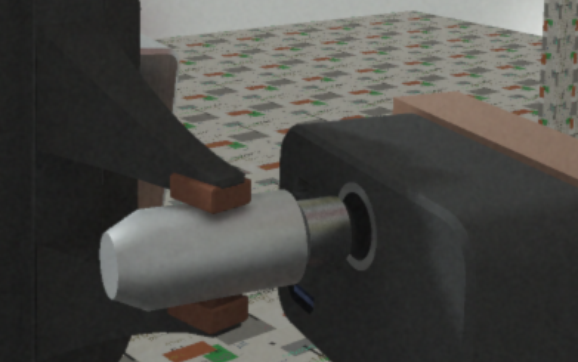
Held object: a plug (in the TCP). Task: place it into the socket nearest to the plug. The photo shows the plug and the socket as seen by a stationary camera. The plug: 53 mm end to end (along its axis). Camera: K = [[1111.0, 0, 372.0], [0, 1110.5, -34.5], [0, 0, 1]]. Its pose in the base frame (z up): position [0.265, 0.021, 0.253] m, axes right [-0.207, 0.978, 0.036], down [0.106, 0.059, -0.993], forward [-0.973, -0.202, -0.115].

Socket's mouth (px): (355, 226)
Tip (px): (345, 227)
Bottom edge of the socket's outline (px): (360, 260)
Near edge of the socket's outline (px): (371, 223)
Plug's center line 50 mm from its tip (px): (122, 263)
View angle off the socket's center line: 63°
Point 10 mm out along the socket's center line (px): (315, 232)
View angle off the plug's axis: 64°
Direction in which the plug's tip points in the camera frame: [0.88, -0.03, 0.48]
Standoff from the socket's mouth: 2.5 mm
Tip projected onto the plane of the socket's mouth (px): (355, 225)
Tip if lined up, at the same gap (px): (345, 227)

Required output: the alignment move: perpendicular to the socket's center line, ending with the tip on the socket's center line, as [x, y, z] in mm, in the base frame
[0.2, 0.2, 0.0]

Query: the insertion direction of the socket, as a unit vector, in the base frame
[-0.65, 0.76, 0.00]

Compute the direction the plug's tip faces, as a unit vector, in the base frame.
[-0.65, 0.76, 0.01]
